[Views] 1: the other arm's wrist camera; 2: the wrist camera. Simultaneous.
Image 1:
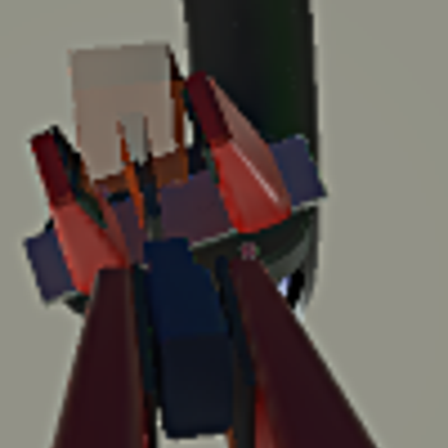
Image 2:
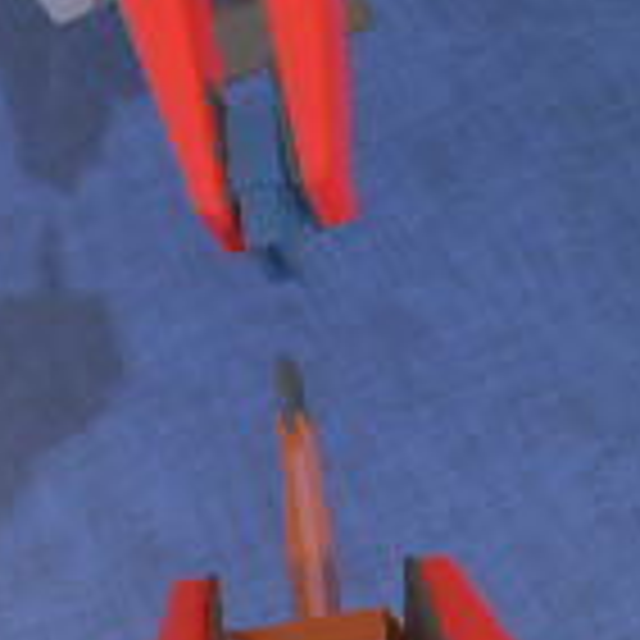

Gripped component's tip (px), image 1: (157, 238)
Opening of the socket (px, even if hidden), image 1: (166, 279)
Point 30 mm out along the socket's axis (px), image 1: (143, 193)
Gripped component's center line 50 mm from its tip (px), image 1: (129, 125)
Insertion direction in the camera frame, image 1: [0.14, 0.53, -0.84]
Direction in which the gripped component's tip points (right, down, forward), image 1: [0.13, 0.54, -0.83]
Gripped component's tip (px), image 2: (287, 365)
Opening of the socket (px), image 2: (276, 262)
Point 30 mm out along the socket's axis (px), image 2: (293, 422)
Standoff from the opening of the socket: 22.6 mm
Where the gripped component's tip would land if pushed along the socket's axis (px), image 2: (274, 244)
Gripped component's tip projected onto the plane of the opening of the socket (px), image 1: (176, 307)

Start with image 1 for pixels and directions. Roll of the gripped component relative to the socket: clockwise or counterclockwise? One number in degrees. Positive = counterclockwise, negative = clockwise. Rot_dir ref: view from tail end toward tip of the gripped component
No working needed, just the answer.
-0.7

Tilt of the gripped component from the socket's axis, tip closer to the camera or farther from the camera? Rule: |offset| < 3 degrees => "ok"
ok

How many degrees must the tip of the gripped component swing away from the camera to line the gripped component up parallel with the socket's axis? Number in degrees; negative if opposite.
-0.3

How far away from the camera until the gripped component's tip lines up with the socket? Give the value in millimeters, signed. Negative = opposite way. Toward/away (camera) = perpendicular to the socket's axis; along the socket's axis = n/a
-5.7

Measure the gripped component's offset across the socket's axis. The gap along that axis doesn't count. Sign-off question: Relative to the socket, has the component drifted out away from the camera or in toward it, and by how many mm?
Out away from the camera, 5.7 mm

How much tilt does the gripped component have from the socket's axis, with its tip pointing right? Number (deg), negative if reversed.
-0.9

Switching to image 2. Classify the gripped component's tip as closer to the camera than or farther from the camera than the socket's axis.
Closer
